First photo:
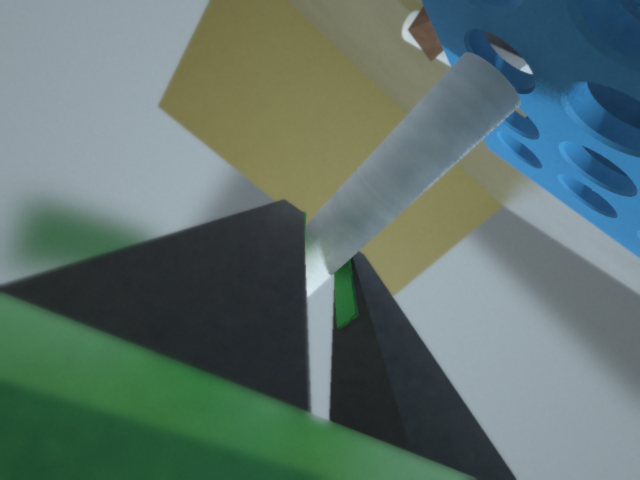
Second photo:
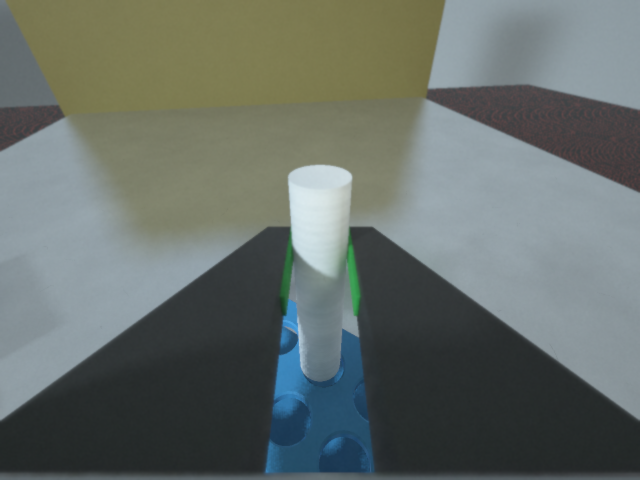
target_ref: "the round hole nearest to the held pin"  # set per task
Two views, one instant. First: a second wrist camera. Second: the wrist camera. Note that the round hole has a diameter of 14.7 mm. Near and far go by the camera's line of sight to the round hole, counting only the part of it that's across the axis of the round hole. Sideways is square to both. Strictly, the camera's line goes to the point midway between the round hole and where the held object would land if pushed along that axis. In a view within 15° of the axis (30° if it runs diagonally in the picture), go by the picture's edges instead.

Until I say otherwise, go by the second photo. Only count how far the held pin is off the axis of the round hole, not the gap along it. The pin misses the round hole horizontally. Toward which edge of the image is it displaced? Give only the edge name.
left
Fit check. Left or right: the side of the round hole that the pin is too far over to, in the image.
Left
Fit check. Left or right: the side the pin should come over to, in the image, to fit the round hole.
Right
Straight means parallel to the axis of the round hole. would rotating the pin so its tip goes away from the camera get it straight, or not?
yes
